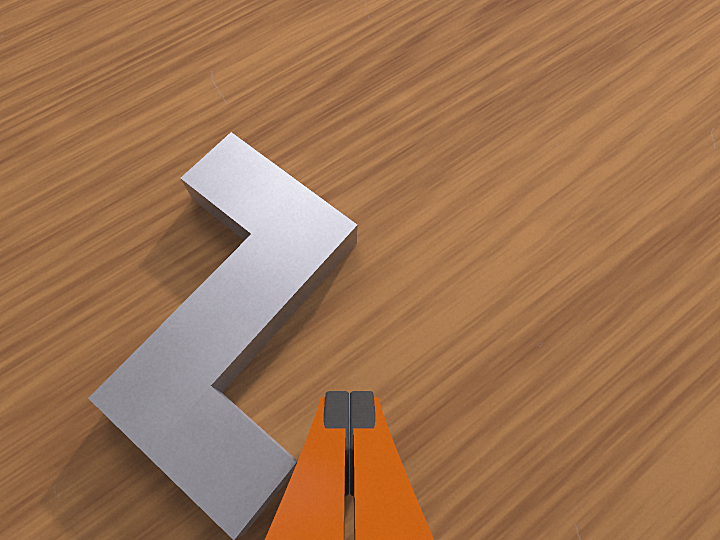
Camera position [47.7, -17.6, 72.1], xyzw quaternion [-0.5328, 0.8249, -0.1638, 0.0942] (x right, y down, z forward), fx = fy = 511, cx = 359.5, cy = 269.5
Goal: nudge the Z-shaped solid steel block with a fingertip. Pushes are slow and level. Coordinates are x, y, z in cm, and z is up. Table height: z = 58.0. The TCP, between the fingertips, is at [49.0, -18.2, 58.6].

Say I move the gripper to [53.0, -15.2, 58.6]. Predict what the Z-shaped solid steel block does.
It slides, and turns clockwise by about 25° (seen from above).

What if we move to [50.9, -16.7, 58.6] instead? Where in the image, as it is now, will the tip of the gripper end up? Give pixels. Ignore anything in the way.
[271, 368]
